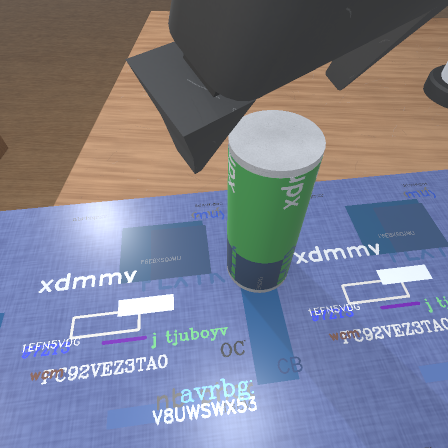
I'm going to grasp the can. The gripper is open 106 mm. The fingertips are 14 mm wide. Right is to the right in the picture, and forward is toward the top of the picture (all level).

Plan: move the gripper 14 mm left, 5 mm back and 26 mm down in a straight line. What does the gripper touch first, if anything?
Nothing
